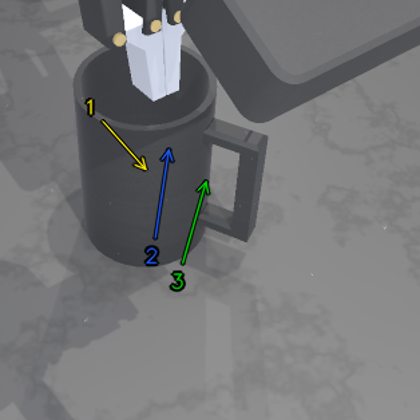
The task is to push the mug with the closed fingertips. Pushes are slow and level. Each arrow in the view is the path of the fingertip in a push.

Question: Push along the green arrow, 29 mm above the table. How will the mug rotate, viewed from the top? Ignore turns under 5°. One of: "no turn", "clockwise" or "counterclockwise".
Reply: counterclockwise

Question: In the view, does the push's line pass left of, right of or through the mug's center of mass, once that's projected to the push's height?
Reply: Right of it

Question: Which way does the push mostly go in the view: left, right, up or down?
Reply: up

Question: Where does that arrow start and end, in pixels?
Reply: From (182, 263) to (206, 181)
